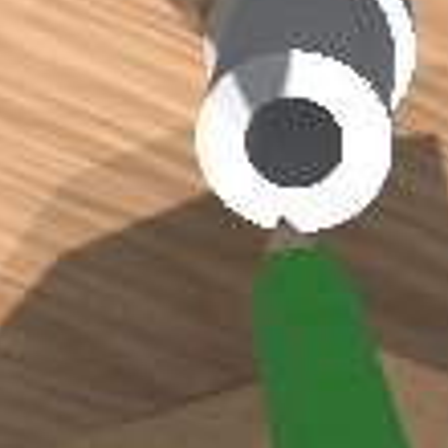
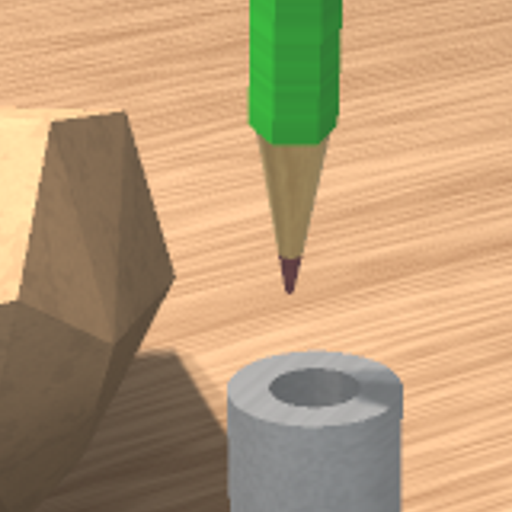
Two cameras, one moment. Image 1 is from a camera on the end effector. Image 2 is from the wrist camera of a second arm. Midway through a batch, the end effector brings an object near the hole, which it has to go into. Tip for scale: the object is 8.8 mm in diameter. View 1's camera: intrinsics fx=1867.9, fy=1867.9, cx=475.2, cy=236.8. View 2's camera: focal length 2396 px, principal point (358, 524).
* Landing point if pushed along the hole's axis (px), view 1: (288, 176)
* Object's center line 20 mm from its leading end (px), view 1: (300, 294)
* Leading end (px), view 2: (289, 291)
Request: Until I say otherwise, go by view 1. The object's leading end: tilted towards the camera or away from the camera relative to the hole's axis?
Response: Away
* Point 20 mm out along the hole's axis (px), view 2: (313, 207)
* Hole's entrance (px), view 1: (294, 143)
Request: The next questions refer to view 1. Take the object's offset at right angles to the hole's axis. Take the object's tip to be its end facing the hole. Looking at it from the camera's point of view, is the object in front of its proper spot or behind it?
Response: behind
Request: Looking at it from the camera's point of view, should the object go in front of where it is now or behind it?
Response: front
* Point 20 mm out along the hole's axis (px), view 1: (279, 234)
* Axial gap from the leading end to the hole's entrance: 10 mm
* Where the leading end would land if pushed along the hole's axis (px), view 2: (290, 378)
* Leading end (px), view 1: (281, 220)
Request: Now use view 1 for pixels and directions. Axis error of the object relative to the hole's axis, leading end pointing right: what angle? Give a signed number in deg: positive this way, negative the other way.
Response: -7.0
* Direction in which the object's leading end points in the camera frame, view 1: [-0.17, -0.31, 0.94]
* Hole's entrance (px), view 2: (314, 387)
